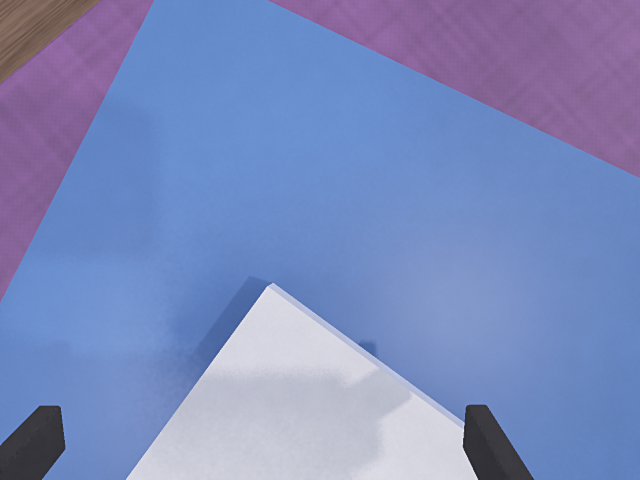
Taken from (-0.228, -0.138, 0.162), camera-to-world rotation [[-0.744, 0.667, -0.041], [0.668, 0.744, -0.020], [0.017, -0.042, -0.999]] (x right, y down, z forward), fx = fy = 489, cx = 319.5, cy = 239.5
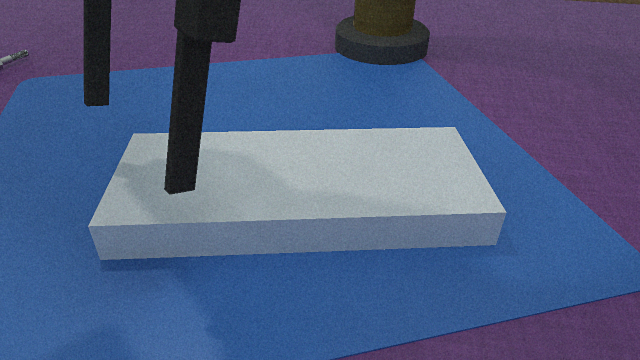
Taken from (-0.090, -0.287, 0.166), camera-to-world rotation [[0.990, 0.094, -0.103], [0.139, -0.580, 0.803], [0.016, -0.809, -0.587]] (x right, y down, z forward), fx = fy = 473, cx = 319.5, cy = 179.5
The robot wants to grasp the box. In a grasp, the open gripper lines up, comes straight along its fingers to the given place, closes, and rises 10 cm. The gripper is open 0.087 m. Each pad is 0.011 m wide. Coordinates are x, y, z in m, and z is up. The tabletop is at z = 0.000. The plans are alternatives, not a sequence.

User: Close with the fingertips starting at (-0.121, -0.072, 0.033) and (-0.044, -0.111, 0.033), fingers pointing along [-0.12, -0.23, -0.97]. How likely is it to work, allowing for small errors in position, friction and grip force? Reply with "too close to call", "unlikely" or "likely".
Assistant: unlikely

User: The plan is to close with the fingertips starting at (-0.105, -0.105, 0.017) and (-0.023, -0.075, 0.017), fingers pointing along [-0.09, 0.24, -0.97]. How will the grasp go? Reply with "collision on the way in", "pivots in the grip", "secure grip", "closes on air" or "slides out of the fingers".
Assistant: collision on the way in
